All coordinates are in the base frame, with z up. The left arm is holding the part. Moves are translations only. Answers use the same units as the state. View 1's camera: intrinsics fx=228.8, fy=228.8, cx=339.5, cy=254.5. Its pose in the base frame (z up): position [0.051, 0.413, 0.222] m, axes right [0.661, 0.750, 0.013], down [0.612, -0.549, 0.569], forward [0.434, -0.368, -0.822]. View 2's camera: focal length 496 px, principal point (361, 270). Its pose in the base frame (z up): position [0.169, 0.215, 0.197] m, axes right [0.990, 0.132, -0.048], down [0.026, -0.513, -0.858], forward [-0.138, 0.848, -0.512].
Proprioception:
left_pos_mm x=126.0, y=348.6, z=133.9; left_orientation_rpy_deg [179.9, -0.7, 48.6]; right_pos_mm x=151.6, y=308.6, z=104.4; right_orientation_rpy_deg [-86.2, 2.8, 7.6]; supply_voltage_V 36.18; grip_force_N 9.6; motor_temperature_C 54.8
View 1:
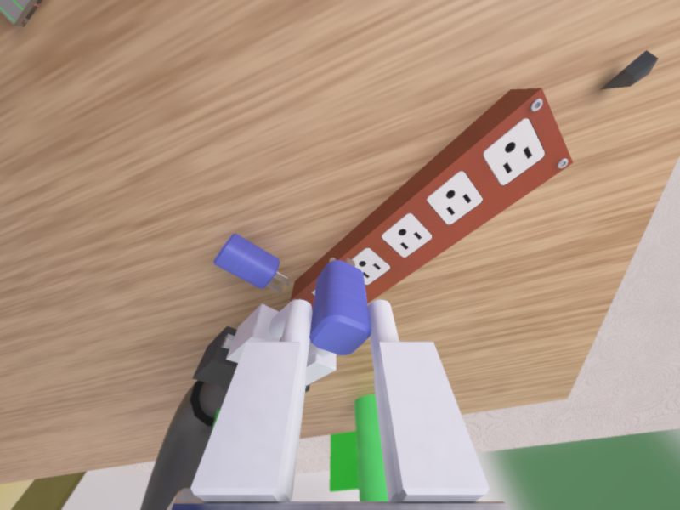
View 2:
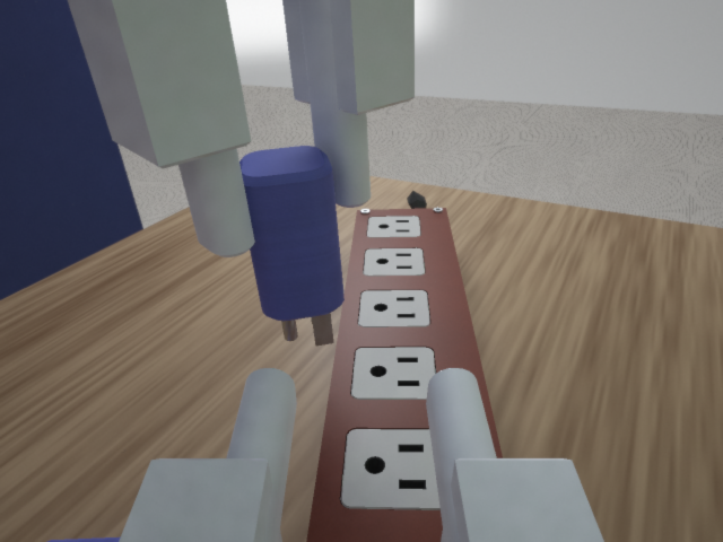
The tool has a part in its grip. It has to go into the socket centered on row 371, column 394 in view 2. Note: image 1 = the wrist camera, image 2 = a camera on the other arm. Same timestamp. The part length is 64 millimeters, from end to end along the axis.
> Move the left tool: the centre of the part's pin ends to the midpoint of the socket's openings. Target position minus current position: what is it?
x=29.7, y=4.8, z=-19.0
